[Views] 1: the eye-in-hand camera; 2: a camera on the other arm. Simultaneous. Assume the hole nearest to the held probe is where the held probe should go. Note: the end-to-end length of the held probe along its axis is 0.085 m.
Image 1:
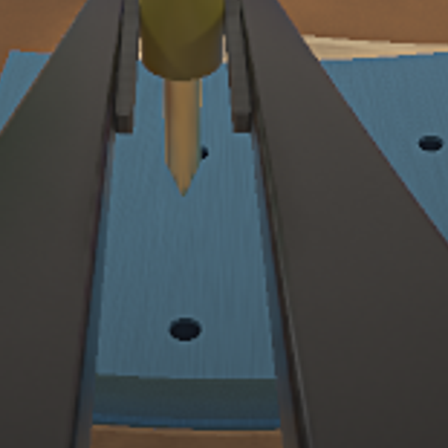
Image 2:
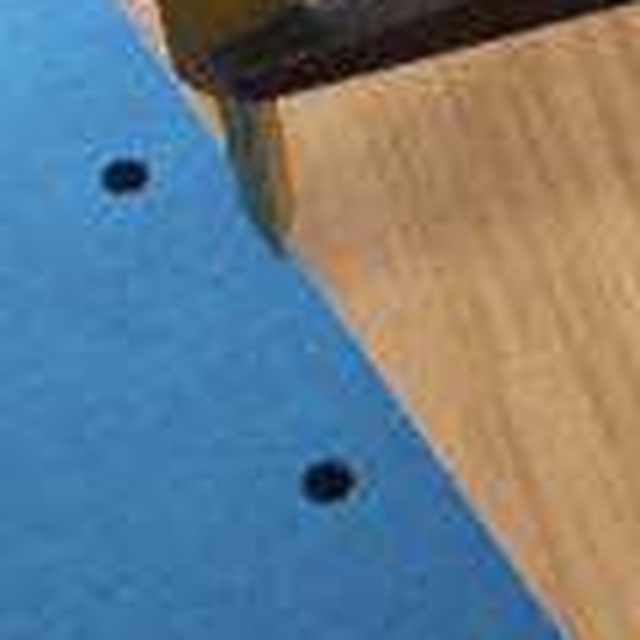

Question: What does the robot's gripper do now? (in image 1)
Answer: It's lined up and straight, so guide it straight in.
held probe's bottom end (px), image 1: [183, 194]
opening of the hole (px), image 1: [185, 329]
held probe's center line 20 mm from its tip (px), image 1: [182, 112]
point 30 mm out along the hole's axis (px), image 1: [184, 241]
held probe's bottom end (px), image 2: [280, 256]
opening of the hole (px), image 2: [327, 481]
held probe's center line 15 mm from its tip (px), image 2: [259, 164]
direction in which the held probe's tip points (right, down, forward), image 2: [0.02, 0.55, 0.83]
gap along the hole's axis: 43.4 mm
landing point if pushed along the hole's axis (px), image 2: [327, 481]
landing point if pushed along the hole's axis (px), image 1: [184, 329]
